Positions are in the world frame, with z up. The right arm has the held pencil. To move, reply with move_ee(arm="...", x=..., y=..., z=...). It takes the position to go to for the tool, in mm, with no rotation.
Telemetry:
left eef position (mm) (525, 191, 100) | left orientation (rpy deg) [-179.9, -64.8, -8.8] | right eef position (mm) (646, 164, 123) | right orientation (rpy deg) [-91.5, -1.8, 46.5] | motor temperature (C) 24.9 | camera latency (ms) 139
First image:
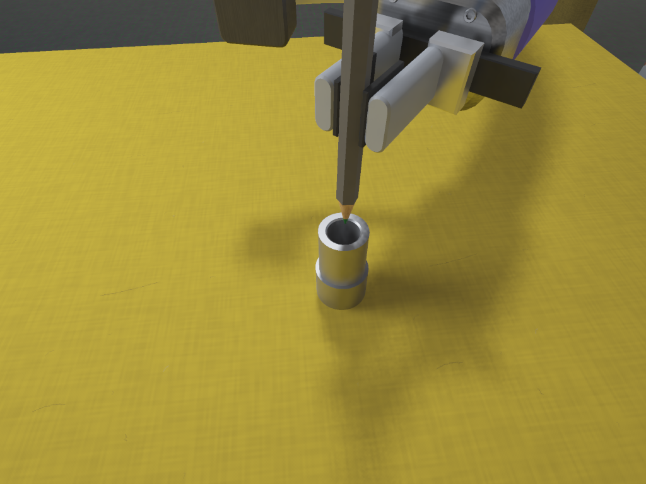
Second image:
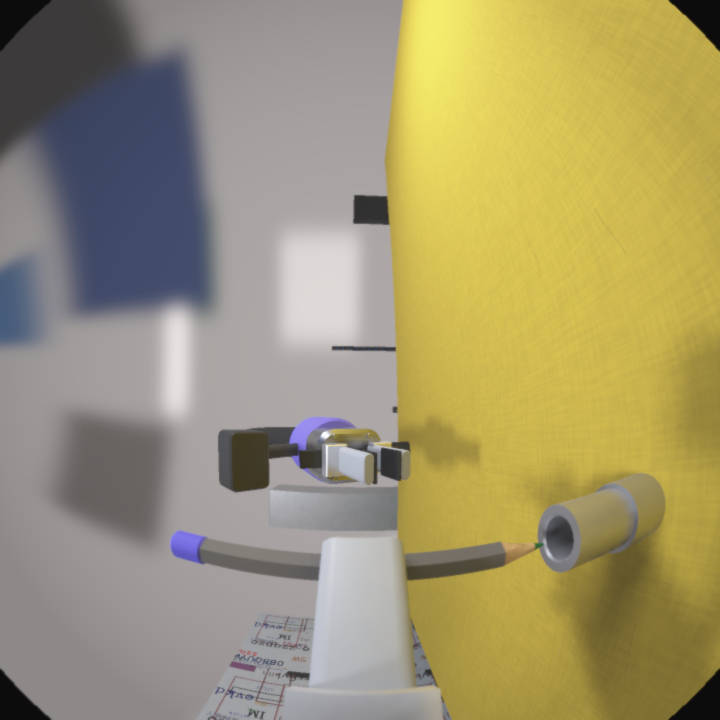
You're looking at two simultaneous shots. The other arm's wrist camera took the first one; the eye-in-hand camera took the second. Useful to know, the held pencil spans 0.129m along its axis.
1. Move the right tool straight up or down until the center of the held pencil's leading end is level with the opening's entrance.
move_ee(arm="right", x=646, y=164, z=117)
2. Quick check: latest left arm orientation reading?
[-179.9, -64.8, -8.8]
